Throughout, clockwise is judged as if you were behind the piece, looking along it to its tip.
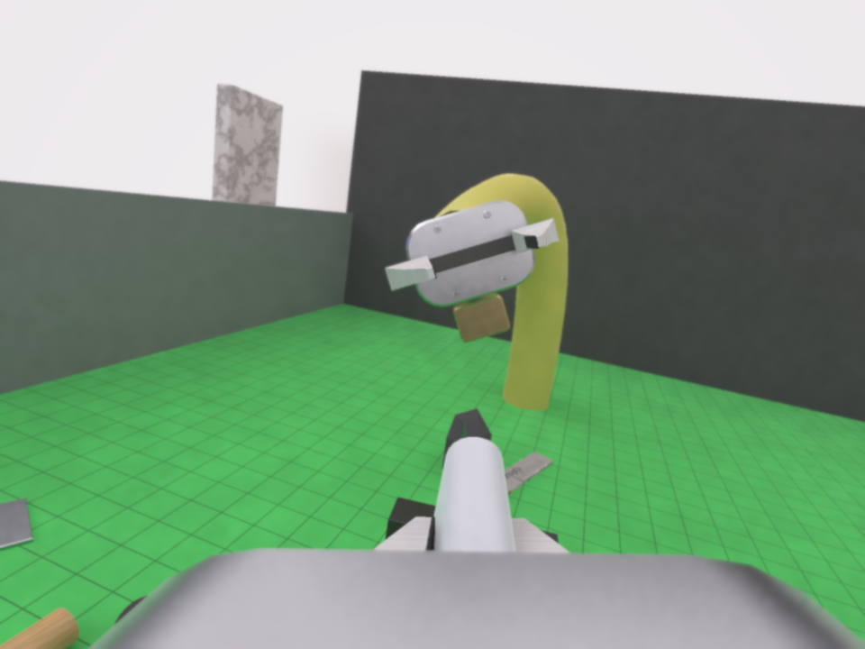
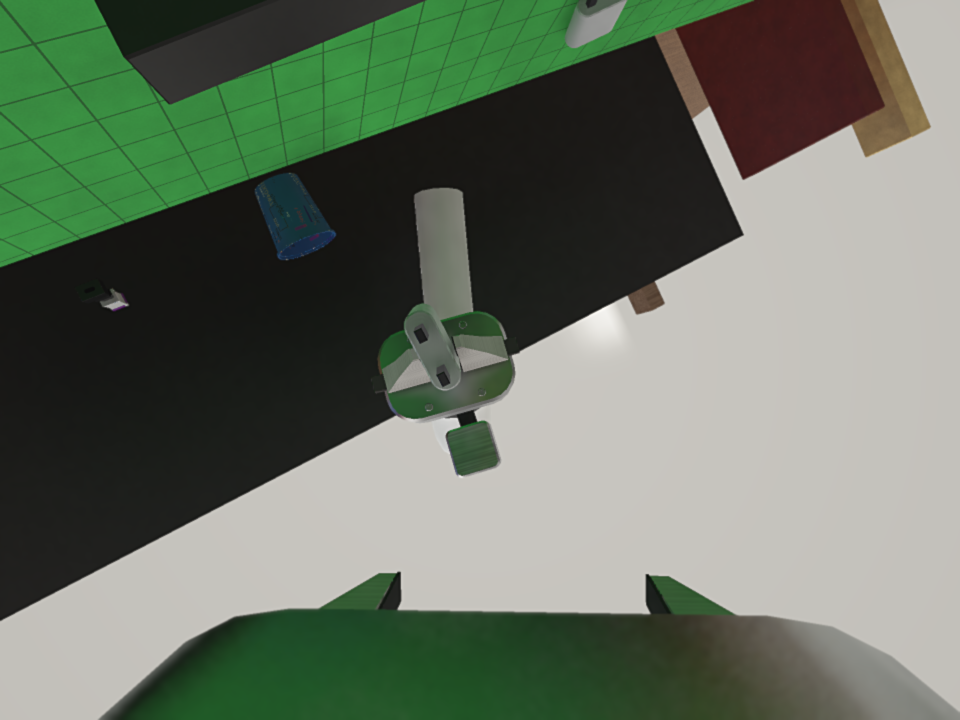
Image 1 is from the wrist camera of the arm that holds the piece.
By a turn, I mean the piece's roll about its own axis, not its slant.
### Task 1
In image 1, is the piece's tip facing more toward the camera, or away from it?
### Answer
away

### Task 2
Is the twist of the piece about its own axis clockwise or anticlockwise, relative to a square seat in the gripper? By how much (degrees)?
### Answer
clockwise, 11 degrees

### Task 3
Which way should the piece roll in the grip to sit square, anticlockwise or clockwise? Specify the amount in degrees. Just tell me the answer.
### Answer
anticlockwise, 11 degrees
